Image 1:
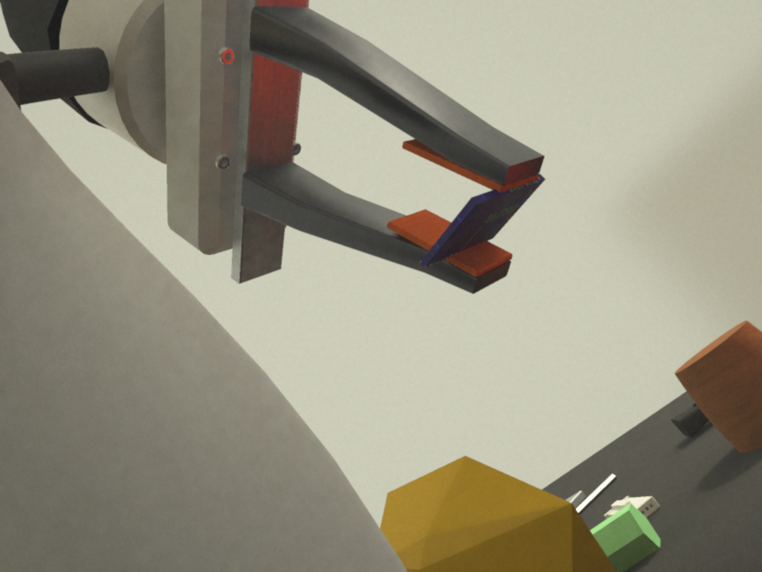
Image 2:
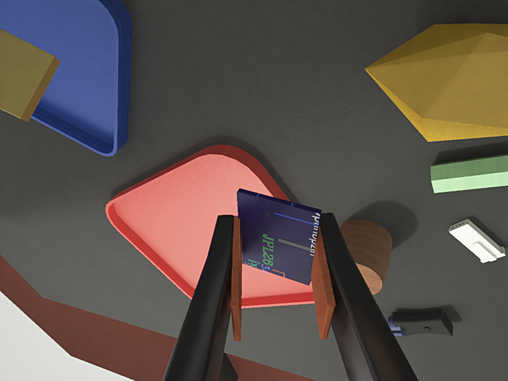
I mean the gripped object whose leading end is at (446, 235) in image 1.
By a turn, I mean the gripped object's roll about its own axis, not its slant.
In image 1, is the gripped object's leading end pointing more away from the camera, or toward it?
toward
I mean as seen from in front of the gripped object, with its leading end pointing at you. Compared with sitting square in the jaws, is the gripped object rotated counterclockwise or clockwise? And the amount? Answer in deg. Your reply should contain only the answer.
clockwise, 24°
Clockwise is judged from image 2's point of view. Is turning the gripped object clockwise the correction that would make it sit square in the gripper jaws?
no
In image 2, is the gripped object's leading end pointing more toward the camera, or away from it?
toward
